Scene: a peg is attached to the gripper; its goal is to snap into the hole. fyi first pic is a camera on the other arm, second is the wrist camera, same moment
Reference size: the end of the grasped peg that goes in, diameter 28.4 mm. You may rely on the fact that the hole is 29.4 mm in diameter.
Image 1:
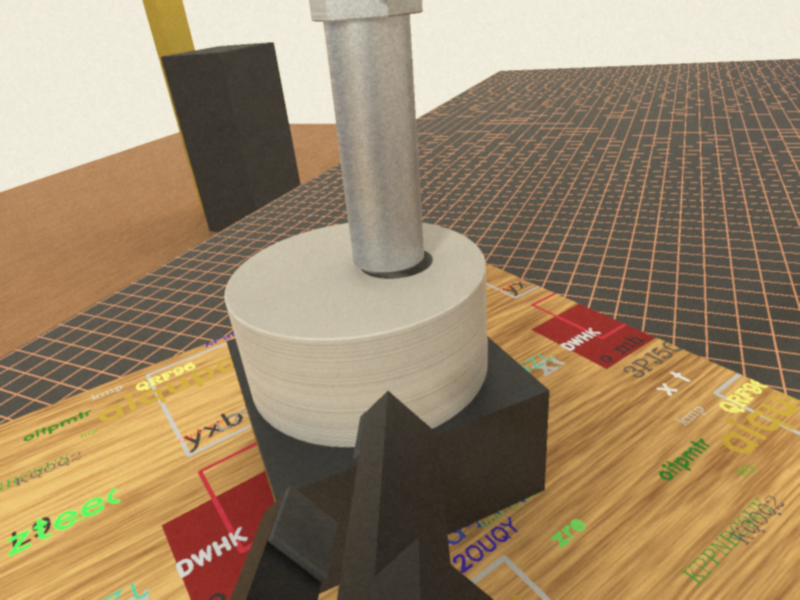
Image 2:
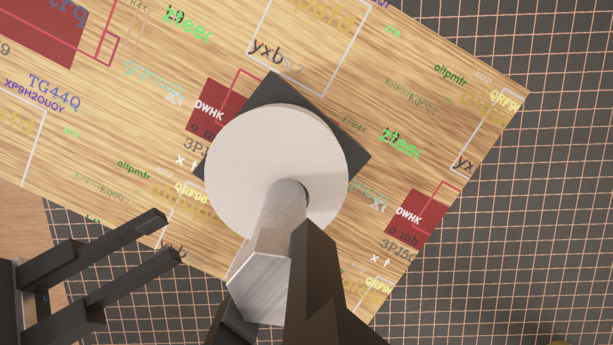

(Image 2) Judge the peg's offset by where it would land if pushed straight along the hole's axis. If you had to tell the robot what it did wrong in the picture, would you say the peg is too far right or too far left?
I'd say it's too far left.

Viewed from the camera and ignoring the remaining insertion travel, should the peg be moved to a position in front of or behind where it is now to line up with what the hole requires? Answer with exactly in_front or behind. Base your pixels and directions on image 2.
behind

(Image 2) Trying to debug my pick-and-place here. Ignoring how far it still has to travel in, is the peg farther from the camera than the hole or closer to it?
Closer

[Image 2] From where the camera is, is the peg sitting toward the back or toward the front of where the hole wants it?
front
